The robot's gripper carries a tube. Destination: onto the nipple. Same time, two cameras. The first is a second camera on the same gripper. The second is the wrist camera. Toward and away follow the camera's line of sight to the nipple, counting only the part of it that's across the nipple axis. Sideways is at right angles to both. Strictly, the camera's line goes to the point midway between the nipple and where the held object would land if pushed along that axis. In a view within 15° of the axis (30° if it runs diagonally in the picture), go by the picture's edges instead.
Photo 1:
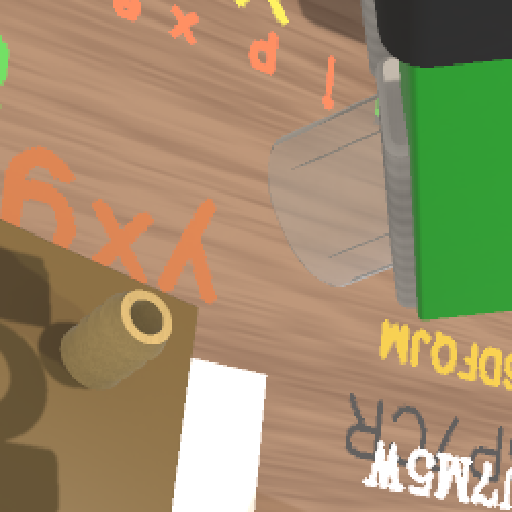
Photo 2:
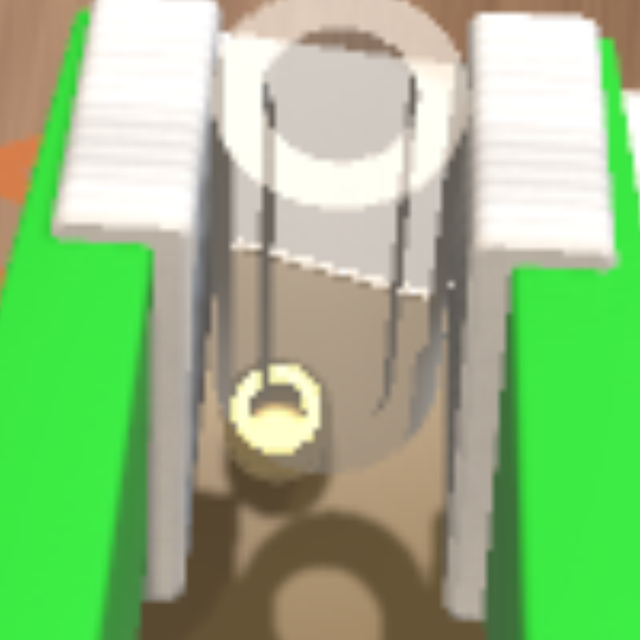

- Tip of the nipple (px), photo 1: [146, 317]
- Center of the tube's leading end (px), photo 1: [313, 212]
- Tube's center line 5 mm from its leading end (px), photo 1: [360, 193]
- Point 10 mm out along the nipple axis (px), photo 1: [196, 280]
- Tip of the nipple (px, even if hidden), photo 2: [277, 408]
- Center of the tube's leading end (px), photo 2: [325, 372]
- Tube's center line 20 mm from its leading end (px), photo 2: [333, 217]
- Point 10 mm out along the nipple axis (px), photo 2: [278, 391]
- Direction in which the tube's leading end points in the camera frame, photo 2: [0.02, 0.53, 0.85]
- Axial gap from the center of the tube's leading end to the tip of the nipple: 31.6 mm
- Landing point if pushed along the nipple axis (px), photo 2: [318, 429]
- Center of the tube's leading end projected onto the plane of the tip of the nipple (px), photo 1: [137, 340]
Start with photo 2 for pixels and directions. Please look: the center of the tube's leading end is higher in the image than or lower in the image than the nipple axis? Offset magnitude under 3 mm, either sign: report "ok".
ok
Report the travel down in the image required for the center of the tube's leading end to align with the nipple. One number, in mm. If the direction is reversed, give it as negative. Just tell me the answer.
-1.5
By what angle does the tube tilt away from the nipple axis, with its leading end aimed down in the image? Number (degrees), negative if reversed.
19
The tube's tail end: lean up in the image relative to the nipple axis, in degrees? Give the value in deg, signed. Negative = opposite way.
19
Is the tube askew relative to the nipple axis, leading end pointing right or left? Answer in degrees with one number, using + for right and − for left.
-1
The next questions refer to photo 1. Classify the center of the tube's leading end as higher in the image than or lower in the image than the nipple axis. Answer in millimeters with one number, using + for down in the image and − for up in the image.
1.4
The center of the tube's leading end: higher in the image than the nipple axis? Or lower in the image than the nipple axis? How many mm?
1.4 mm lower
